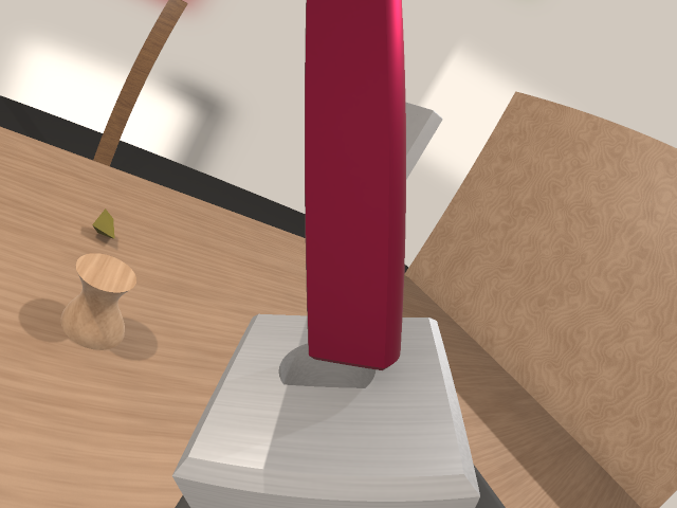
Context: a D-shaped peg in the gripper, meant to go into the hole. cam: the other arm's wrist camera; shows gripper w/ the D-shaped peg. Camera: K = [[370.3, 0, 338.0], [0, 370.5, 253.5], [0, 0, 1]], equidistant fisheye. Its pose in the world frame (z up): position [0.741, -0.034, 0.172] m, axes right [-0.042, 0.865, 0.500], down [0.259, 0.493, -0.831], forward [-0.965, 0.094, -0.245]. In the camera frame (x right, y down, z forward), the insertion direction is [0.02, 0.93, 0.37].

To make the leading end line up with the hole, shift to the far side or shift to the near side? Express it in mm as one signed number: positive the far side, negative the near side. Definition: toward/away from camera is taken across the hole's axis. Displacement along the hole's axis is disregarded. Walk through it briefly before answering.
Leading end at [354, 356], hole at [327, 367]
Gap along the axis ≈ 2.4 mm
Pushed straight in, it lands at [354, 368]
Its miss has a component of 1.7 px to the near side
Scale that way ≈ 3.99 px/mm
Offset = 1.7 / 3.99 = 0.4 mm
Final answer: 0.4
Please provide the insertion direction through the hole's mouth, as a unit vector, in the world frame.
[-0.12, 0.51, -0.85]
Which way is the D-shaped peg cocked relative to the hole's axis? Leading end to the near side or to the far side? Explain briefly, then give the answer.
If it were straight, the D-shaped peg would be seen about 52° from end-on
It's seen about 64° from end-on
Its back end leans 64 - 52 = 12° to the far side, so its leading end points to the near side
Final answer: near side
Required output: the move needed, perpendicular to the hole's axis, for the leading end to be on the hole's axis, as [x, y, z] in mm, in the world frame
[-0.2, -3.7, -2.2]
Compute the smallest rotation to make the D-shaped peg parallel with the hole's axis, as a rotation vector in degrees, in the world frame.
[1, 10, 6]
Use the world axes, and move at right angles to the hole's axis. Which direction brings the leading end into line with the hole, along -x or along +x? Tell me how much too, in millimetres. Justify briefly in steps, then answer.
Move right ≈ -4.2 mm, along [-0.05, 0.85, 0.52]
Move to the far side ≈ 0.4 mm, along [-0.99, -0.10, 0.07]
x: -4.2 × -0.05 + 0.4 × -0.99 = -0.2 mm
Final answer: 0.2 mm -x
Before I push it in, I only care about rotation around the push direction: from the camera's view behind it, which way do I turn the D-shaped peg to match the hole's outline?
Counterclockwise
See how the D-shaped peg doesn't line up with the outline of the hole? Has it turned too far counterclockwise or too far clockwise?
clockwise
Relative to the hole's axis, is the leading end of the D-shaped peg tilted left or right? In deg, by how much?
1 degree left
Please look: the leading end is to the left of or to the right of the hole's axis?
right
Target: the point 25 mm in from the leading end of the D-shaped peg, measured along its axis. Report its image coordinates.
[355, 189]
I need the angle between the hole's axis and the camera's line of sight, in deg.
51
